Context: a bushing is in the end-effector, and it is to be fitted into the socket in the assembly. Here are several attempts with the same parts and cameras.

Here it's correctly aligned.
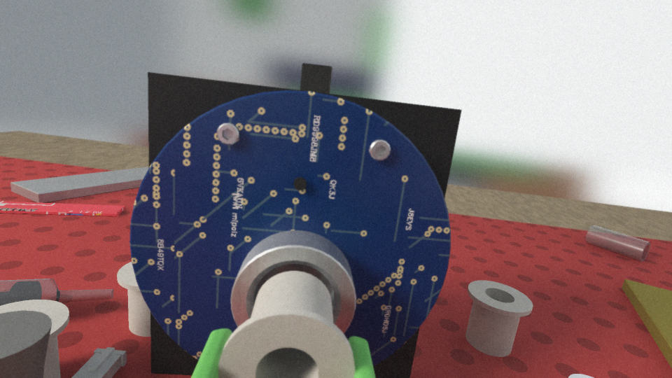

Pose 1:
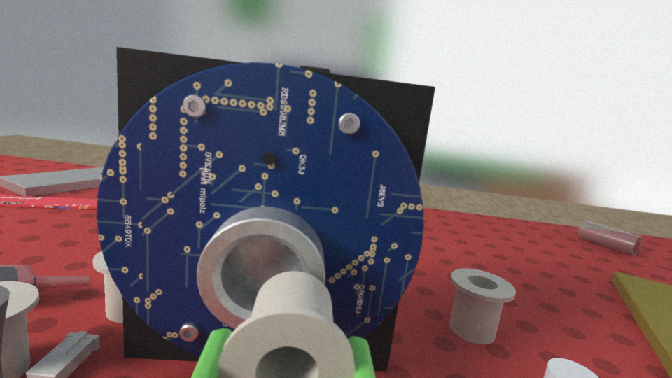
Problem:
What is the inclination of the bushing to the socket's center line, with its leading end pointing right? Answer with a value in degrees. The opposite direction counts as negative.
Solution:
0

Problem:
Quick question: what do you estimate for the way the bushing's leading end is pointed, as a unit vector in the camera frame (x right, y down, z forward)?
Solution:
[-0.06, -0.23, 0.97]

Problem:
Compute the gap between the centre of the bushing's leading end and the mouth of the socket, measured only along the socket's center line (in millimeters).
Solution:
1.2 mm

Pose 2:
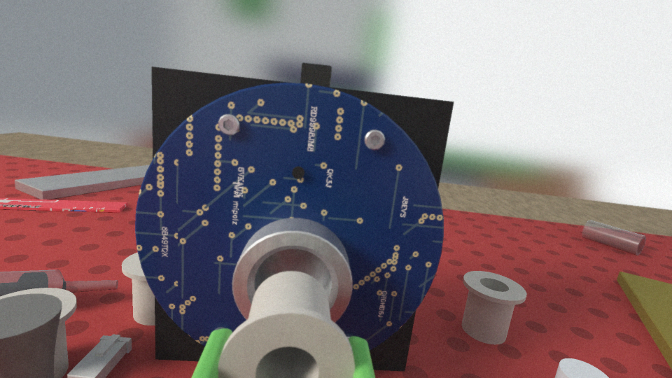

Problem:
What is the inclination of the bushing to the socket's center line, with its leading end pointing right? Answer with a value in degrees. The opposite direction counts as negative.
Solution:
-2

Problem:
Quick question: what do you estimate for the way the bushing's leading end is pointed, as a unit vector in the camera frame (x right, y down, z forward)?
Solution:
[-0.10, -0.24, 0.97]

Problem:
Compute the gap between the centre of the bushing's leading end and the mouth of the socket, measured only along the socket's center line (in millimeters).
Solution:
5.5 mm

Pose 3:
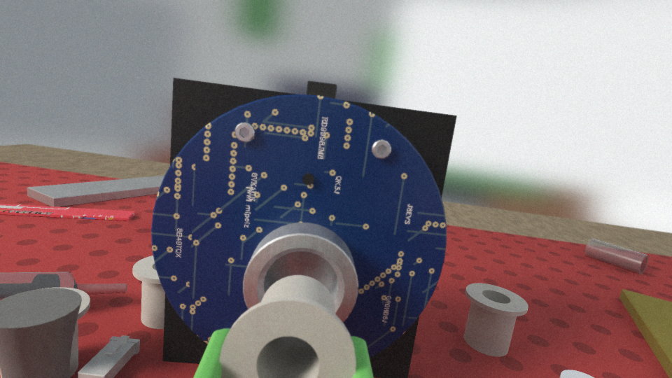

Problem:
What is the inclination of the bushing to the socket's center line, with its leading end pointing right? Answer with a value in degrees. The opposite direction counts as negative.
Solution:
2

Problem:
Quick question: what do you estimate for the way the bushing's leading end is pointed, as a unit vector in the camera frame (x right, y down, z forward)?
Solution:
[-0.03, -0.10, 0.99]

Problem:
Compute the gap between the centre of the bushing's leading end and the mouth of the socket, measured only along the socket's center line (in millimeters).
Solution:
8.7 mm

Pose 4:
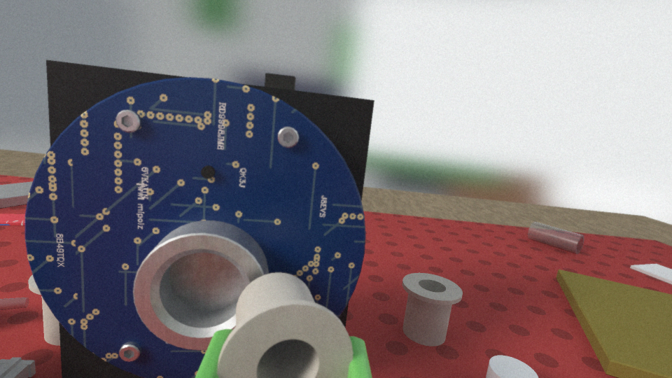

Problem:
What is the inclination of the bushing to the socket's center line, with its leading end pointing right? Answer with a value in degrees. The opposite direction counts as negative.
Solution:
-6

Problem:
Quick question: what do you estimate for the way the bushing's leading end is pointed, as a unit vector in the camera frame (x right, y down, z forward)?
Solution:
[-0.27, -0.17, 0.95]

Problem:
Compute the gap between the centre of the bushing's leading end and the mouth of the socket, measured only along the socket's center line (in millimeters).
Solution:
2.5 mm

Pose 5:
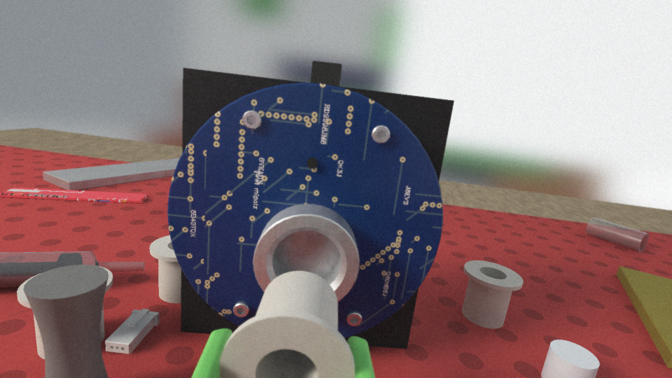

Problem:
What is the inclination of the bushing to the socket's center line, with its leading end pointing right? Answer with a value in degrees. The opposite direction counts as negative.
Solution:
2

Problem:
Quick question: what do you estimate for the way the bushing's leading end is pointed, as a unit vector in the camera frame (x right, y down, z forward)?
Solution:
[0.01, -0.26, 0.97]

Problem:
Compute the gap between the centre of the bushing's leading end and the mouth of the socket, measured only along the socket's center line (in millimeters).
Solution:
18.6 mm

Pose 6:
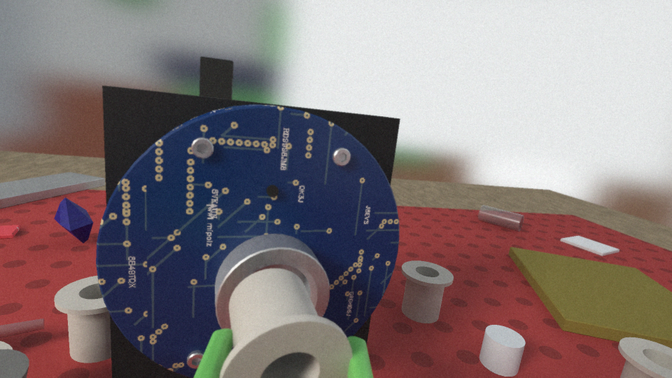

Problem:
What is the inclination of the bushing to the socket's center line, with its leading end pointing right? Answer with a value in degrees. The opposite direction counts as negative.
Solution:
0

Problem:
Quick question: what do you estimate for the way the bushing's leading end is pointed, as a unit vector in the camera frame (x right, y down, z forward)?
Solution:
[-0.34, -0.34, 0.87]

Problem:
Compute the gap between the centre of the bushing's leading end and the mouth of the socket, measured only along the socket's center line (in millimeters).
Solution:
9.4 mm

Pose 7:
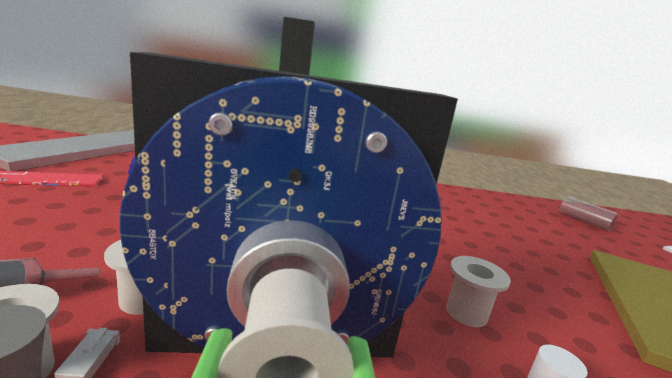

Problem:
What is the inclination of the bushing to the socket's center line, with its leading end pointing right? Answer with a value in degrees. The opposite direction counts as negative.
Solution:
0

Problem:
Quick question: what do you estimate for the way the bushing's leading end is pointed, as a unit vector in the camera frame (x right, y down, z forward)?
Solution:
[-0.10, -0.35, 0.93]

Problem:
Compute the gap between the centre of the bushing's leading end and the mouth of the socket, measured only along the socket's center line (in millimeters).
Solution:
3.7 mm
